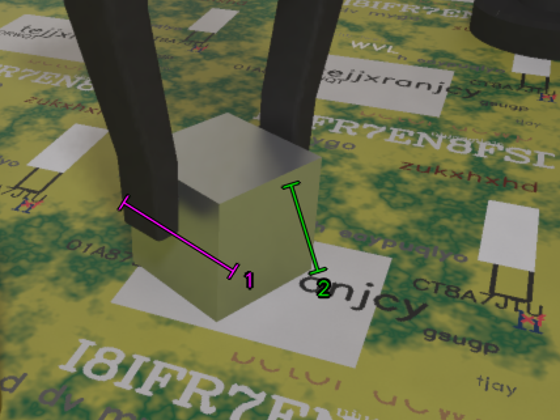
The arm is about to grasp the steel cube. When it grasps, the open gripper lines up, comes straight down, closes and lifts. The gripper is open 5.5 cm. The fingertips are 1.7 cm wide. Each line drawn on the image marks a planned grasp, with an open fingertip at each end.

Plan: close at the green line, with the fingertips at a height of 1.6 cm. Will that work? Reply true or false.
false
